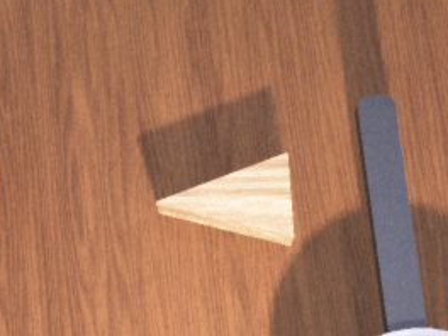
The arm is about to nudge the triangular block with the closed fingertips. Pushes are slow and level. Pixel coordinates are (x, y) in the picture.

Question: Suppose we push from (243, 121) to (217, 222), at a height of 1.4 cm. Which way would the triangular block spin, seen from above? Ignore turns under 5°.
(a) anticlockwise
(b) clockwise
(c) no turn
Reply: a
